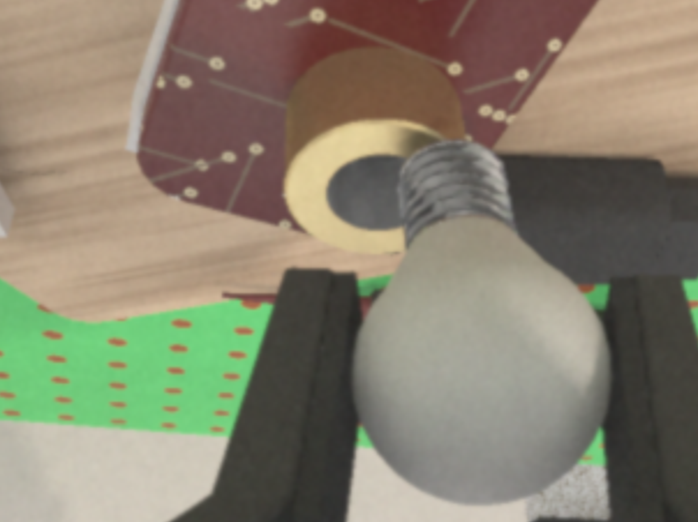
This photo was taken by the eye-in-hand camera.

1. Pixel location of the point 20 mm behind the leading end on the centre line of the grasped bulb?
(469, 297)
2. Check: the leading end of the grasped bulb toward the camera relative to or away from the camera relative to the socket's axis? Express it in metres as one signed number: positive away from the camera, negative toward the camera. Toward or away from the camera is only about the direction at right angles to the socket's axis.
-0.005
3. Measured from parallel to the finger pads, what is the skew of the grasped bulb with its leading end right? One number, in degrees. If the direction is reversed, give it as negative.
-8
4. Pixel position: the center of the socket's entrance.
(380, 194)
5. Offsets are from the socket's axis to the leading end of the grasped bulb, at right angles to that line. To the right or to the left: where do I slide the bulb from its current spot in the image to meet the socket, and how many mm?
To the left, 9 mm
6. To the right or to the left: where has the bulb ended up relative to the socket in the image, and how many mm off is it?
To the right, 9 mm
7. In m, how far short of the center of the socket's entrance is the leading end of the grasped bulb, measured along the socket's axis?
0.003 m
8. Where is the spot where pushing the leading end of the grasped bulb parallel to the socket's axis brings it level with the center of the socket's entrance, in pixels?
(448, 160)
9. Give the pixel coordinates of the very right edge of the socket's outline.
(434, 188)
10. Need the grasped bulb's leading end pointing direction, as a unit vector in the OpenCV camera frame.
[-0.14, -0.78, 0.60]
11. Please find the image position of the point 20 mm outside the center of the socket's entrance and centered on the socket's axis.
(390, 312)
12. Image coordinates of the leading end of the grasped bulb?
(450, 177)
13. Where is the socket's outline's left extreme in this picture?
(326, 200)
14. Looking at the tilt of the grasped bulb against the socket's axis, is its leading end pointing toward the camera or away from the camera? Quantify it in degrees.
Away, 1°
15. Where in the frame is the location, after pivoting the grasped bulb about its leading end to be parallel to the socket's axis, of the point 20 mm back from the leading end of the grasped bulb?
(469, 299)
